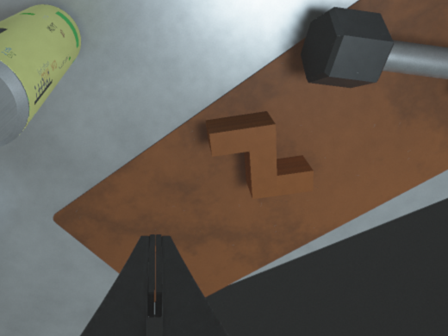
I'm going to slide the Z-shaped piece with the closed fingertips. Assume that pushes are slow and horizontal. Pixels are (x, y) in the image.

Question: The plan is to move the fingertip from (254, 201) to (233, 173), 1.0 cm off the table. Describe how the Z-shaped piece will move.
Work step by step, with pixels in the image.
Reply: In the image, it goes mostly up.
The center of mass is at (259, 155).
The push's line passes left of the center of mass.
Pushing up, left of the center of mass, turns it clockwise.
Answer: It slides, and turns clockwise by about 20° (seen from above).
